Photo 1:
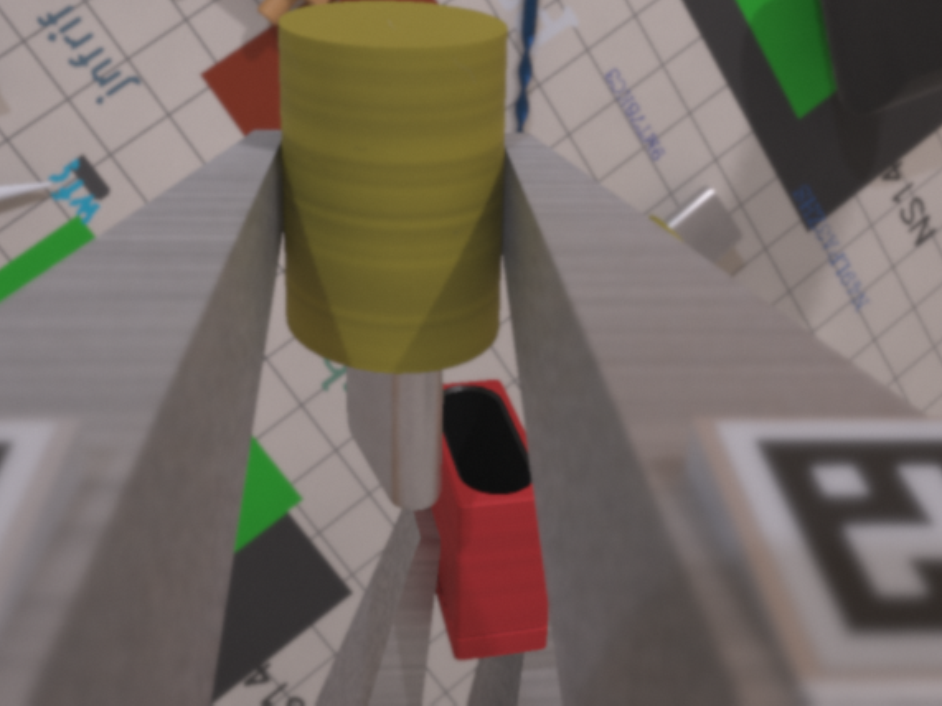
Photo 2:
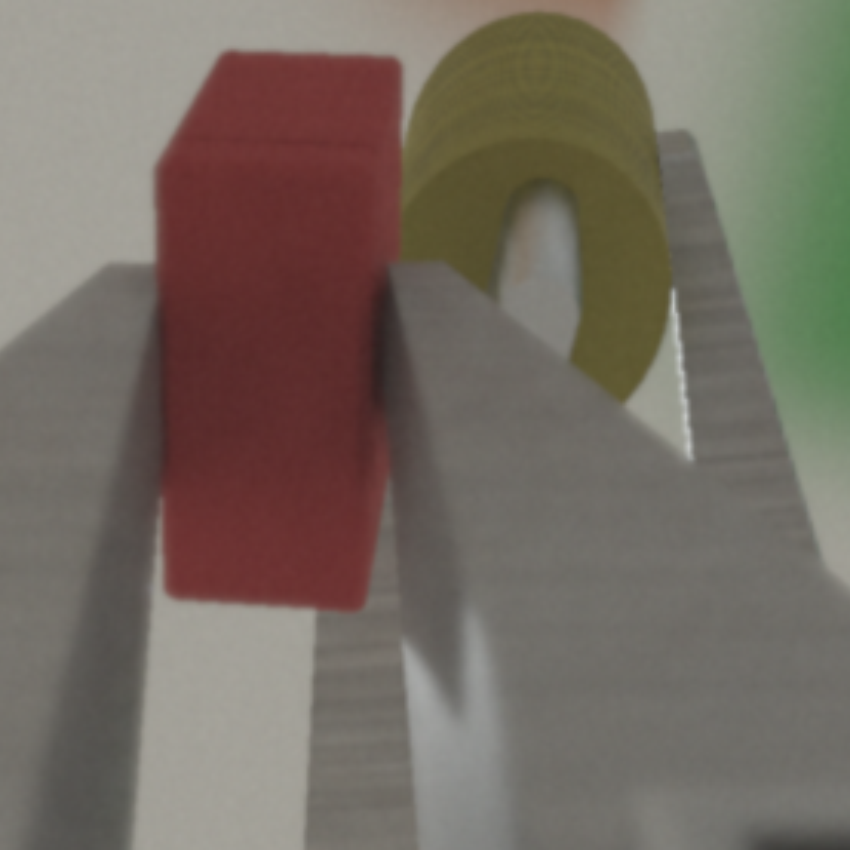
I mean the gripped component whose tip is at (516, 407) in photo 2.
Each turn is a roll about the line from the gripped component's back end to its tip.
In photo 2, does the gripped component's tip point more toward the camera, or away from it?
toward
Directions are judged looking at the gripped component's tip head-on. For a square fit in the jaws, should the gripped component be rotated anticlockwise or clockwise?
anticlockwise
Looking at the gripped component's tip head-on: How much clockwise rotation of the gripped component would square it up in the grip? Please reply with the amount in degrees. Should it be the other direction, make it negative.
-19.1
